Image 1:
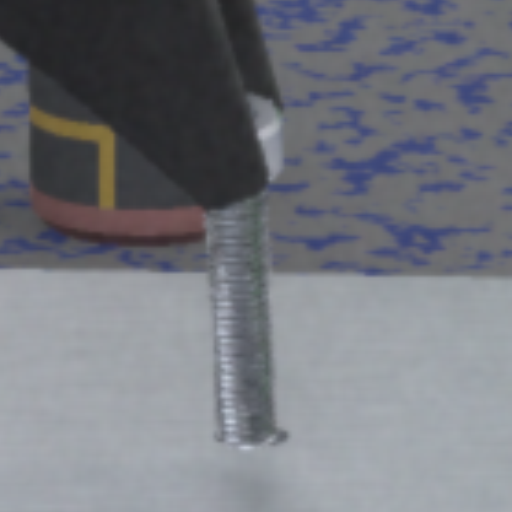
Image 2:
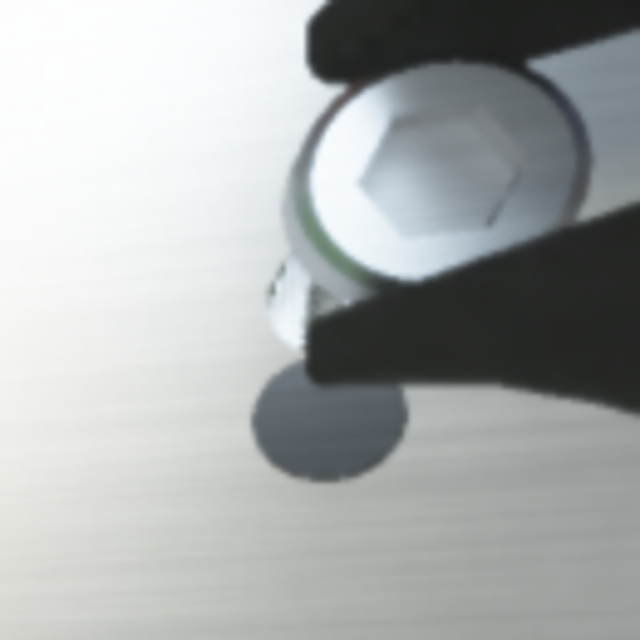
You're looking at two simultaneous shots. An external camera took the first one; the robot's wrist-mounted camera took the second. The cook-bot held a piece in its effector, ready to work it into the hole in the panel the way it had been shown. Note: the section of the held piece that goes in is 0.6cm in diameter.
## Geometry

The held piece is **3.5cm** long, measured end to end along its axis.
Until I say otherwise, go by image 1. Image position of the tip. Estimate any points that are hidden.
[247, 434]

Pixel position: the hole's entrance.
[251, 435]

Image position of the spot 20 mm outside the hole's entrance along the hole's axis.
[250, 235]

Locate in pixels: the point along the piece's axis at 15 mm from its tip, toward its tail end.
[240, 300]

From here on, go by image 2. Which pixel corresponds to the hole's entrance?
[328, 418]

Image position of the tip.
[328, 301]

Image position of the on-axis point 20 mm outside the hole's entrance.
[373, 503]

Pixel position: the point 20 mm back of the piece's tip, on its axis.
[382, 239]

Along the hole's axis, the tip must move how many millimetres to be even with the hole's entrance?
2 mm

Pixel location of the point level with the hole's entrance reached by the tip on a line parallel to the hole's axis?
[324, 295]

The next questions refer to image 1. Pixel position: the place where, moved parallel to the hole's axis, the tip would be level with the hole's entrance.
[247, 457]

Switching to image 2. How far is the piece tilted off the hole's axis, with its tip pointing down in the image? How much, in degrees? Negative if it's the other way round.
16

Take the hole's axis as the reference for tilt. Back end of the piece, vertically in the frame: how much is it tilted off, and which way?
16°, up

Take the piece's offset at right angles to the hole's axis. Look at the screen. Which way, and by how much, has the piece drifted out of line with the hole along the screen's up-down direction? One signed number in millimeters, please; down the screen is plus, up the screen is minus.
-7 mm

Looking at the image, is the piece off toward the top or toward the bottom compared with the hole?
It's off toward the top of the image.

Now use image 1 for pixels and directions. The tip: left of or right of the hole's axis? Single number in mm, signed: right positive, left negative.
0

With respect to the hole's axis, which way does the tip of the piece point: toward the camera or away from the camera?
away

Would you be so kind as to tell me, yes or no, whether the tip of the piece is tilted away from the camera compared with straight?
Yes
